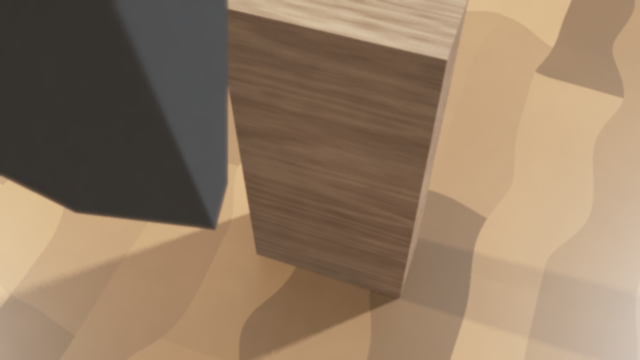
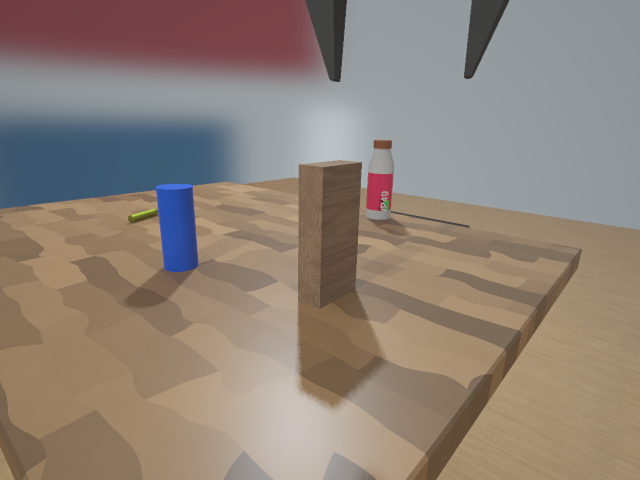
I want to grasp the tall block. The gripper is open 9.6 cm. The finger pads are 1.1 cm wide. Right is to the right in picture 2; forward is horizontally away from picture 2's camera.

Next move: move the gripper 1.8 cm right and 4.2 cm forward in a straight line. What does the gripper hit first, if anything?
Nothing
